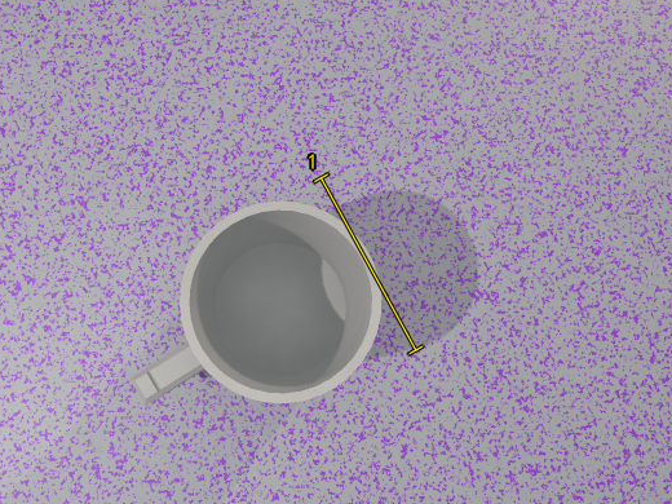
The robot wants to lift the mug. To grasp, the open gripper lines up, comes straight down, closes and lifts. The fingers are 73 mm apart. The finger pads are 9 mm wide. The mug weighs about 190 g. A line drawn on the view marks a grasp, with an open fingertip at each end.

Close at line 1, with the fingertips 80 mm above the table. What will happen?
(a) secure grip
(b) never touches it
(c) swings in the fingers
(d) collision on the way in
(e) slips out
e
